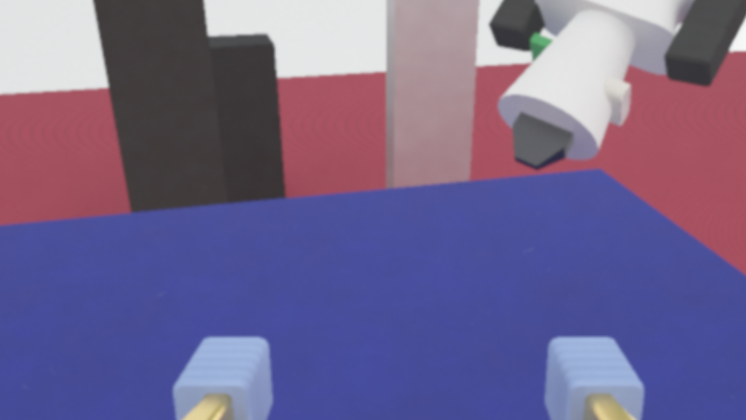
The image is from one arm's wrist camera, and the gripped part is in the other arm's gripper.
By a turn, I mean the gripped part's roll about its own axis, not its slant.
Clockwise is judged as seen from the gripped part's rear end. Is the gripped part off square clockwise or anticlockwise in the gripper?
anticlockwise
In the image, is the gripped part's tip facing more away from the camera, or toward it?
toward
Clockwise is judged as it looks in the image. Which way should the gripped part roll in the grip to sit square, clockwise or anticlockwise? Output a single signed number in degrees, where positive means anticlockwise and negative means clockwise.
12
